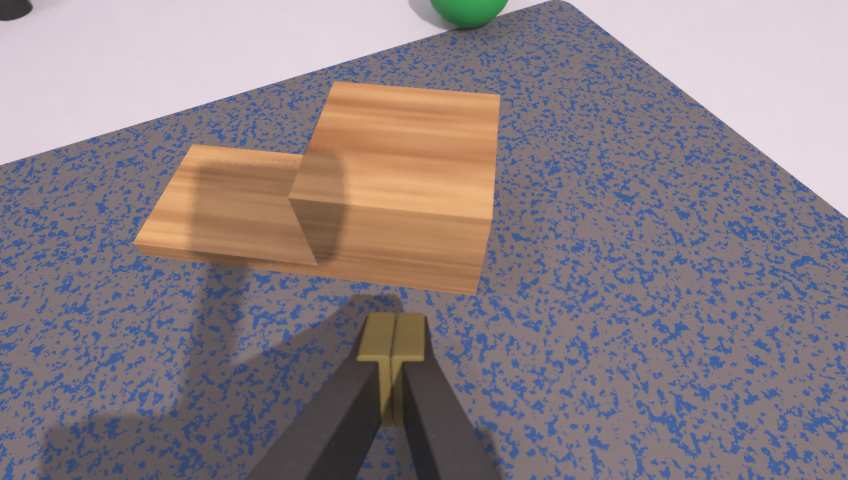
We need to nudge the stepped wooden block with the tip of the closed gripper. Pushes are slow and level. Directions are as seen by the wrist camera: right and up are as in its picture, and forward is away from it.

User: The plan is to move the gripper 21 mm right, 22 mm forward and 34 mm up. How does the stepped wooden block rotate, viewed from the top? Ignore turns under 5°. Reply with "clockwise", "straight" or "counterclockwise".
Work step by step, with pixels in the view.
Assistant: The push goes from (397, 344) to (457, 238).
In the view, it goes mostly up.
The center of mass is at (374, 194). Projected to the push's height, it's at (375, 199).
The push's line passes right of the center of mass.
Pushing up, right of the center of mass, turns it counterclockwise.
Answer: counterclockwise

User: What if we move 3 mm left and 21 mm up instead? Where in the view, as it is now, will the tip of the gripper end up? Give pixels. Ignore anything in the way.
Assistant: (387, 277)

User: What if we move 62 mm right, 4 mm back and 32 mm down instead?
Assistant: (595, 449)

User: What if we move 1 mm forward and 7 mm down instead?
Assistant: (397, 364)
